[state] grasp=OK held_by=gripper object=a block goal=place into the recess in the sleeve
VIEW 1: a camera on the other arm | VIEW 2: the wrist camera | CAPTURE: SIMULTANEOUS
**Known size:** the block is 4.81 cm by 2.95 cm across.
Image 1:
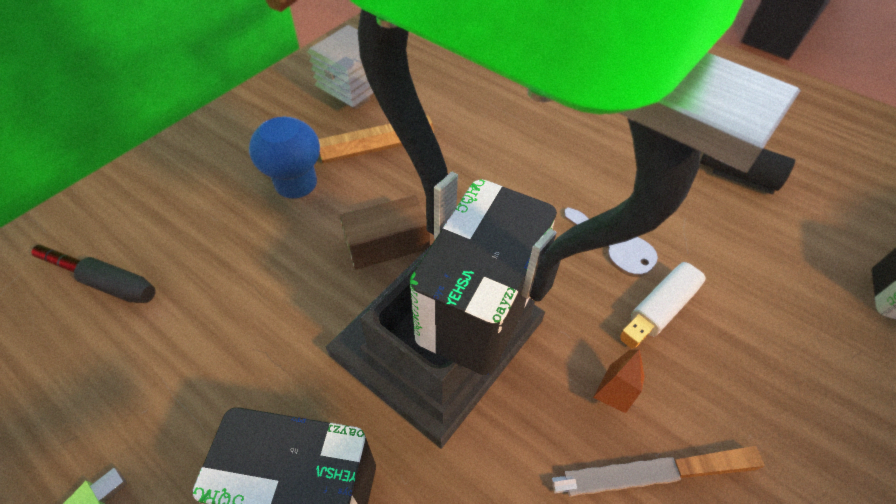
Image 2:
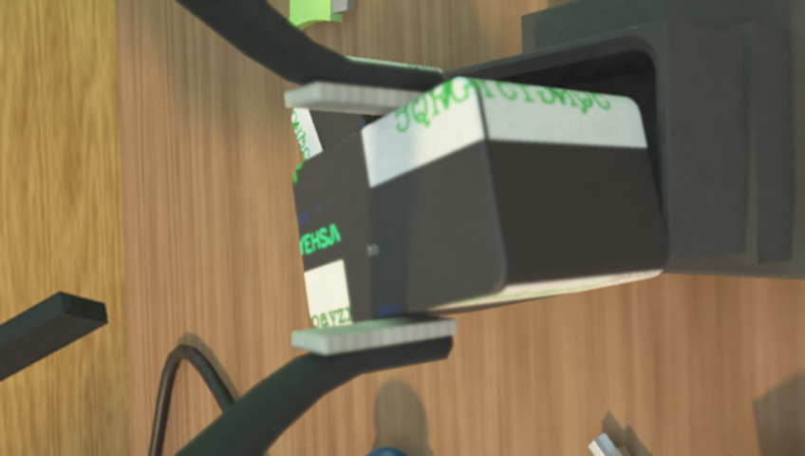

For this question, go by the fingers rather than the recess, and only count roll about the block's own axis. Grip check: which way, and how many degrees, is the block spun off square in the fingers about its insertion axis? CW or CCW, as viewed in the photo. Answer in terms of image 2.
CCW 12.0°
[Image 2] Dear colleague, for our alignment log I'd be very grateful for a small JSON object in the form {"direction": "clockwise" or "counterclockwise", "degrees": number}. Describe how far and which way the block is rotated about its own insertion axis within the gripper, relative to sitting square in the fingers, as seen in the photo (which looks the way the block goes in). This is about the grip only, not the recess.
{"direction": "counterclockwise", "degrees": 12.0}
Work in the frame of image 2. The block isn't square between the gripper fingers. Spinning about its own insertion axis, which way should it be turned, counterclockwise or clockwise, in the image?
clockwise
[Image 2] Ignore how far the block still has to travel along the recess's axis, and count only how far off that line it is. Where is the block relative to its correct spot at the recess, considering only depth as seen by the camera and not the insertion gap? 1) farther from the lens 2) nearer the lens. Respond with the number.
2
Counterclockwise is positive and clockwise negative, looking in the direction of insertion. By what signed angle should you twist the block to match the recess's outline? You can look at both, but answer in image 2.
-12.0°
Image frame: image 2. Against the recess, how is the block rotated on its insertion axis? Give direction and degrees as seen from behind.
Anticlockwise 12.0°
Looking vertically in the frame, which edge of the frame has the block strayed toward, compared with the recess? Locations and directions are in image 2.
The bottom edge
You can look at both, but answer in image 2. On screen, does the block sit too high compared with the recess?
No
